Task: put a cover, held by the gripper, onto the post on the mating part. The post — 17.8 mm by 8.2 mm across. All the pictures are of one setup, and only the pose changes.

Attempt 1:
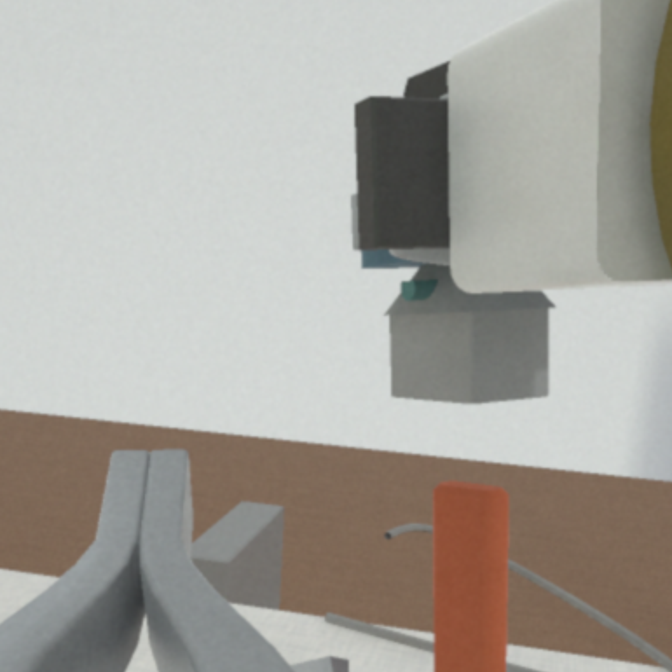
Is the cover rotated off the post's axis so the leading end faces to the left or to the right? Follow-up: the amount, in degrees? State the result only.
right, 1°
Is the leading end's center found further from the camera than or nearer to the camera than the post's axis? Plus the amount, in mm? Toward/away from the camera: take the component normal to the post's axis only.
nearer, 2.5 mm
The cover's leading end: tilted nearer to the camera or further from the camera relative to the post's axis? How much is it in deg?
nearer, 1°

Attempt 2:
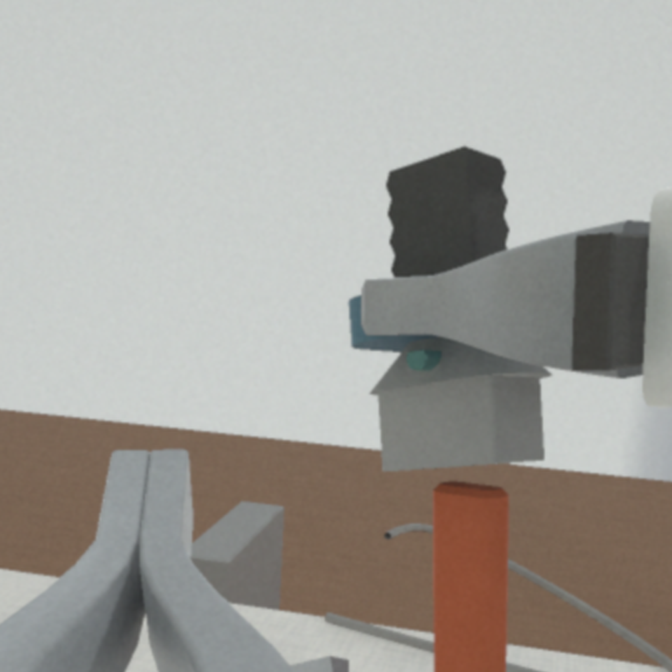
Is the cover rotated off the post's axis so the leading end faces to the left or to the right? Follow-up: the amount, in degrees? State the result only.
right, 4°
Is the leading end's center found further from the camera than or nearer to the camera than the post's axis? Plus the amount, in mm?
nearer, 0.5 mm
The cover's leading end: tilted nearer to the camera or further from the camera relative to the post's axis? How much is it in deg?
nearer, 10°

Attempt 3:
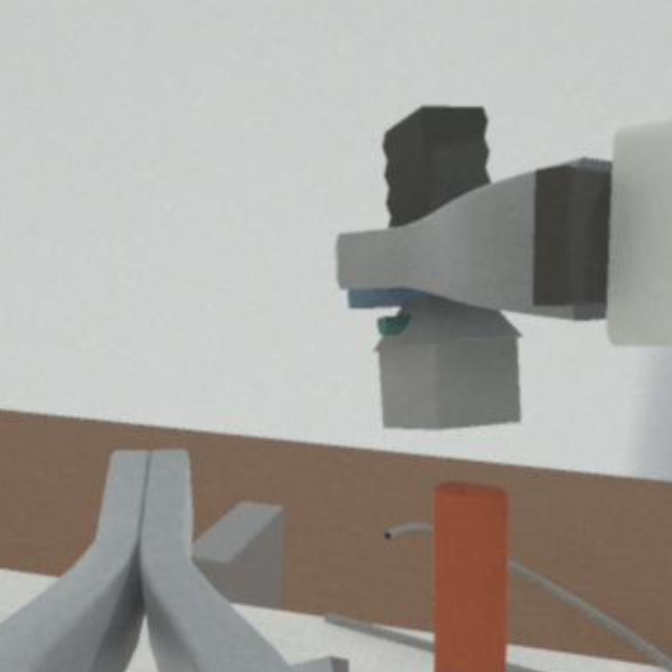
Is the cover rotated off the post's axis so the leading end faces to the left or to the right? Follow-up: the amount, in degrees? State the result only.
right, 3°
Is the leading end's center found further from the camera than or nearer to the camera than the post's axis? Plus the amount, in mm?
further, 4.4 mm
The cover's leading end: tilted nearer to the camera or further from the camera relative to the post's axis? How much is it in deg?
nearer, 4°

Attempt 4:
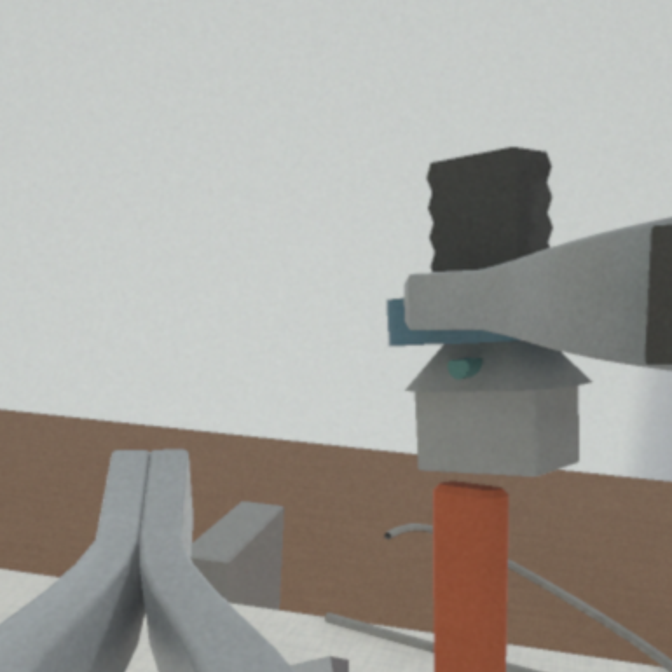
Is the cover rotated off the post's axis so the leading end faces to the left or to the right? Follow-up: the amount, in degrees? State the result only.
right, 2°
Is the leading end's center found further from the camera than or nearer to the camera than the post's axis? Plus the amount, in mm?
further, 3.3 mm
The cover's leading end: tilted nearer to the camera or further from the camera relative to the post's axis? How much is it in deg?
nearer, 1°

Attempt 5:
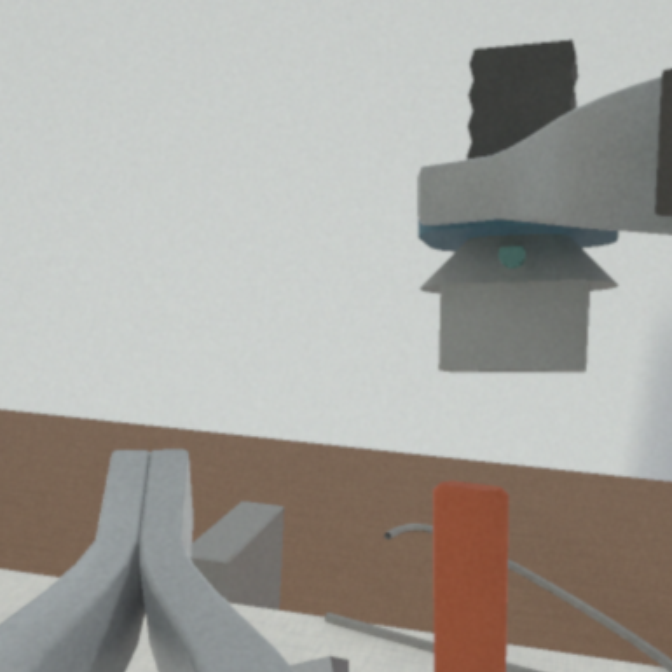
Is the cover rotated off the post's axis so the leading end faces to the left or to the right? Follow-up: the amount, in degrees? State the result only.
left, 1°
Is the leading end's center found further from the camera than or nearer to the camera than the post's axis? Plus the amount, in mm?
further, 4.6 mm
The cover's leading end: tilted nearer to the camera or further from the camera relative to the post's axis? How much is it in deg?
nearer, 5°

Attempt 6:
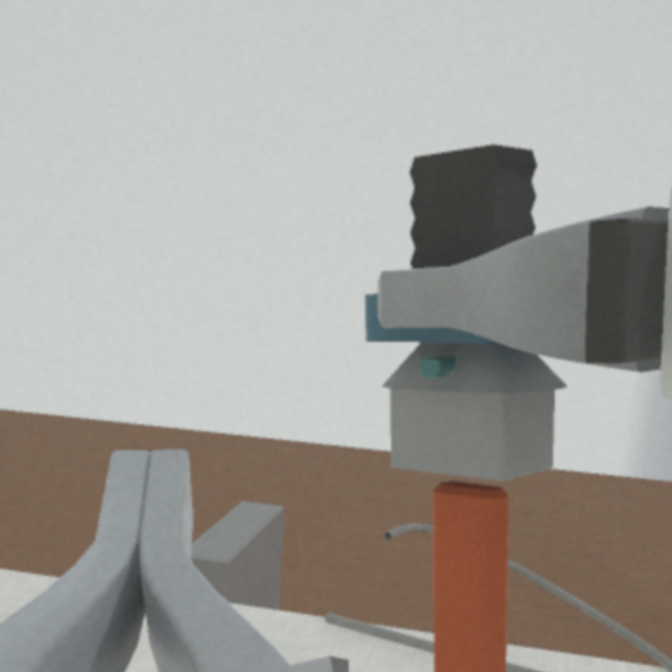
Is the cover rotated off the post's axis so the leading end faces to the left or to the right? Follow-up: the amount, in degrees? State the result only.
0°
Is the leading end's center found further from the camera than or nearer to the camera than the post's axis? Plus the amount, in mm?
0.0 mm
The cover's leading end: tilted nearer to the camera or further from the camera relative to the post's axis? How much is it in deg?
0°

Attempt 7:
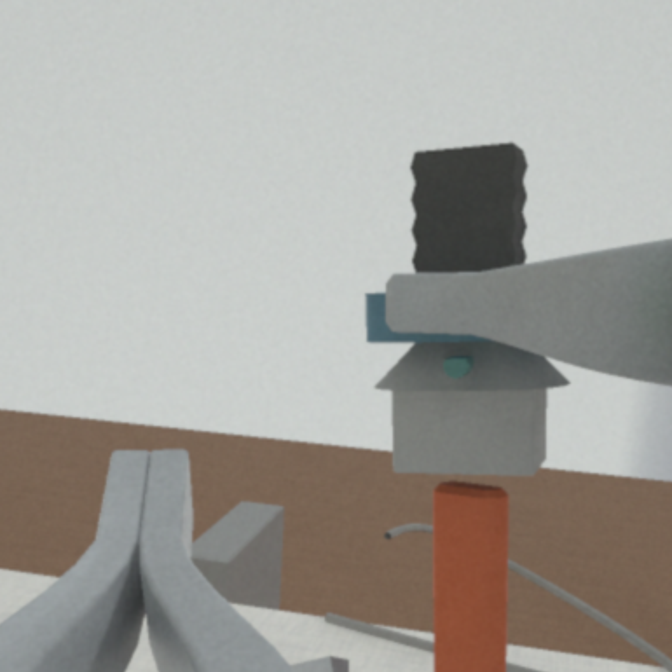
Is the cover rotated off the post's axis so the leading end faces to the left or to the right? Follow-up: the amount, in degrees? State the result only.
0°
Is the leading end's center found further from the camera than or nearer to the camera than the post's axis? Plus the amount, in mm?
nearer, 0.1 mm
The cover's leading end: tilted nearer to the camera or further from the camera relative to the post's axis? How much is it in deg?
further, 1°
